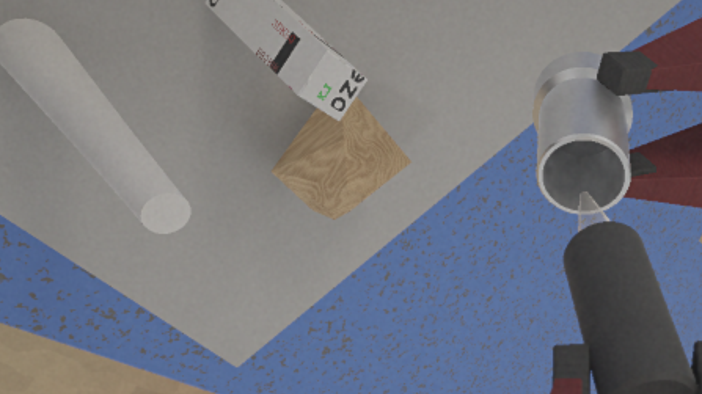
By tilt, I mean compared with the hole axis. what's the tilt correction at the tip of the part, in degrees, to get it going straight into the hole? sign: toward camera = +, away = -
+4°
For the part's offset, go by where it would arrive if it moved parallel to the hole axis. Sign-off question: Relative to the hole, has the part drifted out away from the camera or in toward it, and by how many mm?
Out away from the camera, 3 mm
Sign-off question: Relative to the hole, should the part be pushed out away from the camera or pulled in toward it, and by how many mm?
In toward the camera, 3 mm
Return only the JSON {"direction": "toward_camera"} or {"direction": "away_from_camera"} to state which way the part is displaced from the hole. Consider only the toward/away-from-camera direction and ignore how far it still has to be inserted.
{"direction": "away_from_camera"}
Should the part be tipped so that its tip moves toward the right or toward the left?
Its tip should move toward the right.
